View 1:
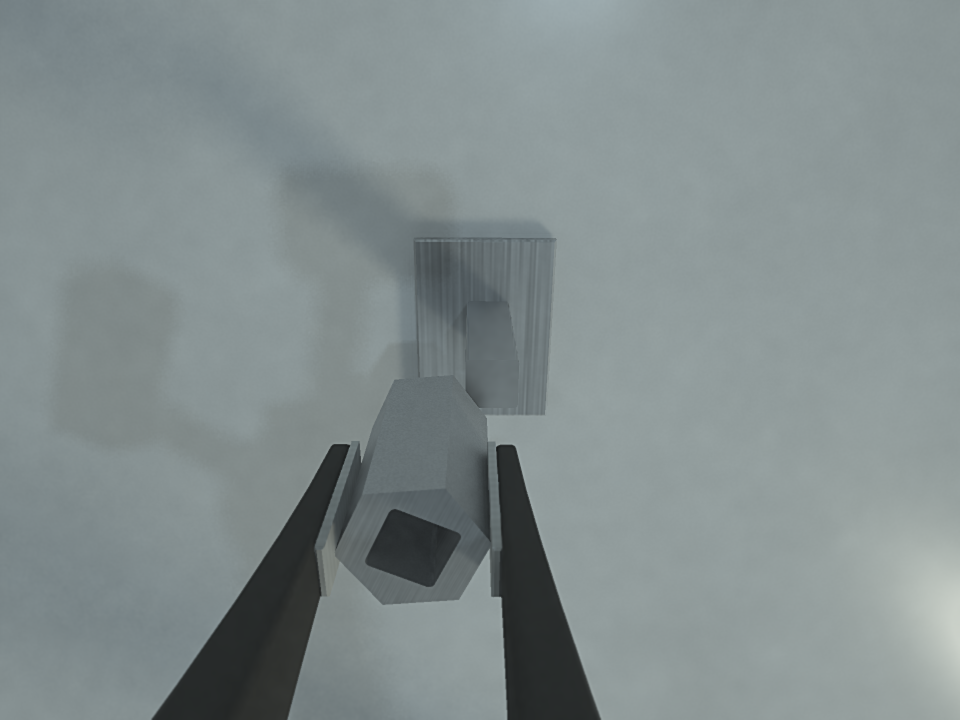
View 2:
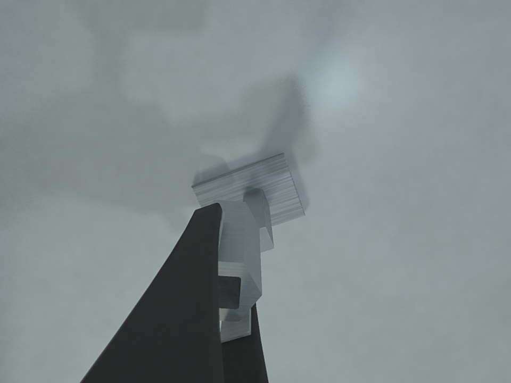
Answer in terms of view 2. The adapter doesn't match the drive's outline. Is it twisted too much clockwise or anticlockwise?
clockwise
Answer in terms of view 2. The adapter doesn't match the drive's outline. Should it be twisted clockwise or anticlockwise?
anticlockwise
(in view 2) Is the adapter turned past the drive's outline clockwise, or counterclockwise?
clockwise
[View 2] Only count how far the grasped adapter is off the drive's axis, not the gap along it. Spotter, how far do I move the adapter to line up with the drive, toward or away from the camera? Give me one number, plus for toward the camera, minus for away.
-10 mm
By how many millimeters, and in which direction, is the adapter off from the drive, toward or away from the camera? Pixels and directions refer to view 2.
10 mm toward the camera
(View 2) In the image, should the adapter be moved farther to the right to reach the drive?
Yes
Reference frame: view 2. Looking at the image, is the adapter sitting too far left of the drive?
Yes
